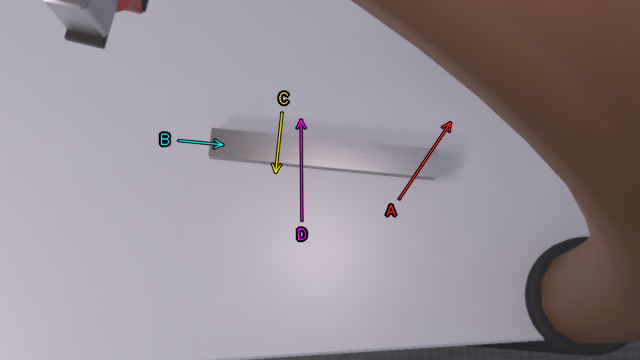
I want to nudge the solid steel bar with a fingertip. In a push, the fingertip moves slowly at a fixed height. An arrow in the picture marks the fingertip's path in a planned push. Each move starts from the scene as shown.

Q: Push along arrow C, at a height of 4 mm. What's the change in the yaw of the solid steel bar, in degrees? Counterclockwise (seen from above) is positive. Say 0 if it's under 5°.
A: 24

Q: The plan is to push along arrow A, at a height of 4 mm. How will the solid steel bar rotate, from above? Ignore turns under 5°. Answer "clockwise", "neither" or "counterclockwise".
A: counterclockwise

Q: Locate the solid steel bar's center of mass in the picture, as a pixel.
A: [323, 154]
